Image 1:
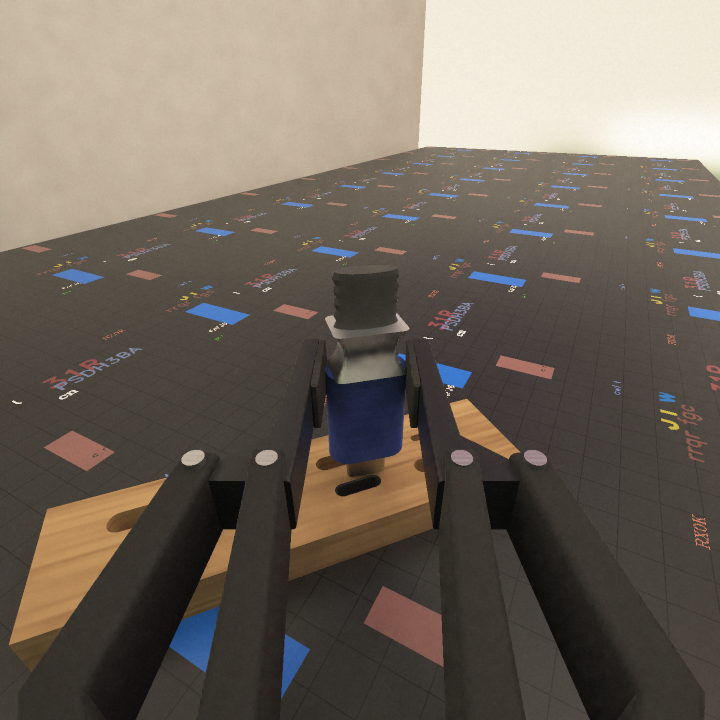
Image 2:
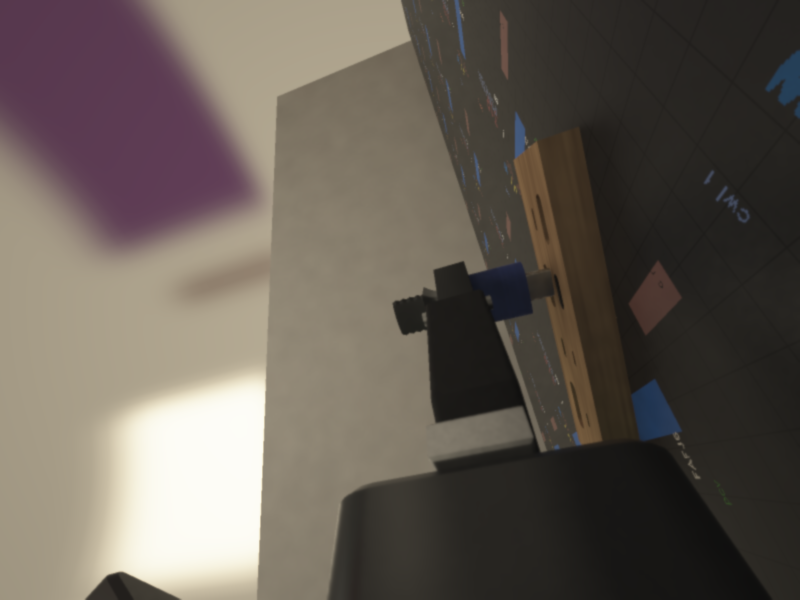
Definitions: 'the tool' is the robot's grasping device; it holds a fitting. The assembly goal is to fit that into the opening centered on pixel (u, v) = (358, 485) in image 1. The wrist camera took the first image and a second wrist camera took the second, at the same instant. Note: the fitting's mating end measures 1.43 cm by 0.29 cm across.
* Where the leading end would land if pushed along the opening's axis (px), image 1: (365, 473)
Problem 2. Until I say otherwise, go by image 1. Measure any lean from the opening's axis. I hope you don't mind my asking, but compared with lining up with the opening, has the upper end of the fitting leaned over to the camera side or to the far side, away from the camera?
Far side
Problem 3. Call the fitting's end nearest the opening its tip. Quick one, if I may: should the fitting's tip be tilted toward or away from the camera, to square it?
Away
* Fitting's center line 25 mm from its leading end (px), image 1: (366, 417)
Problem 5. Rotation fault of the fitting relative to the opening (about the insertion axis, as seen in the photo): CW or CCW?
CW
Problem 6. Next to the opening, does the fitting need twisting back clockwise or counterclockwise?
counterclockwise
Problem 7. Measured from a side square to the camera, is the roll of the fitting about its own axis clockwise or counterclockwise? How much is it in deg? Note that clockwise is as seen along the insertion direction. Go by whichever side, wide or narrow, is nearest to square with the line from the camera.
16 degrees counterclockwise
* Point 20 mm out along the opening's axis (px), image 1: (357, 443)
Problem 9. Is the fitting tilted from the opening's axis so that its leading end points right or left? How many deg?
0 degrees
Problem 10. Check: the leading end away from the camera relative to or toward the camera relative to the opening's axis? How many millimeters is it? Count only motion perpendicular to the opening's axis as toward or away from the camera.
5.5 mm away
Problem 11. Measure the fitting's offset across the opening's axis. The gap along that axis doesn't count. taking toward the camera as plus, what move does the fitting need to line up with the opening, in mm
+5.5 mm
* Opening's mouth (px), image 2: (559, 291)
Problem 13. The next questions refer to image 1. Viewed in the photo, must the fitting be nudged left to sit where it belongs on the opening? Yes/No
Yes
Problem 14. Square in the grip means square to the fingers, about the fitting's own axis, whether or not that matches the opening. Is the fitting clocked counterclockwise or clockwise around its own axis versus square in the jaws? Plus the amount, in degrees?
16 degrees counterclockwise
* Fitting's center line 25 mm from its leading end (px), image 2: (498, 294)
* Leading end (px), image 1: (365, 471)
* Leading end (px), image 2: (551, 281)
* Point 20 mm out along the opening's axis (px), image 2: (515, 303)
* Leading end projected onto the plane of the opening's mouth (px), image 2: (554, 281)
